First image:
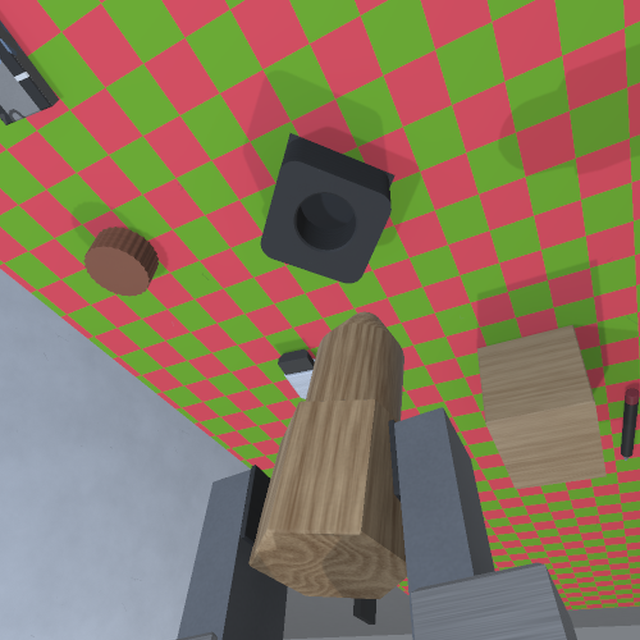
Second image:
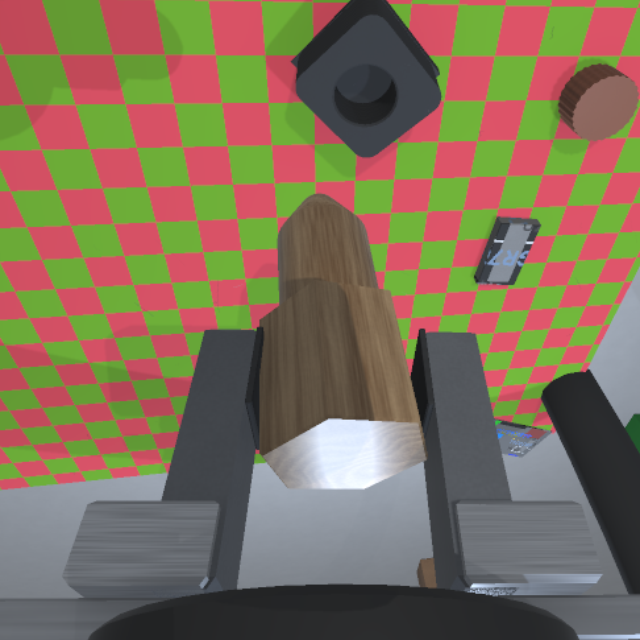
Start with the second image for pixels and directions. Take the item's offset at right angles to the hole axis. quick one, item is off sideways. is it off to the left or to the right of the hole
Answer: to the left
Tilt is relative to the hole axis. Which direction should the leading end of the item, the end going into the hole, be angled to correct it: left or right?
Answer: right
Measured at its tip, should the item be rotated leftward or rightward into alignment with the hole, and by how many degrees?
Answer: Rightward, 5.2°
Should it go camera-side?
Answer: No.
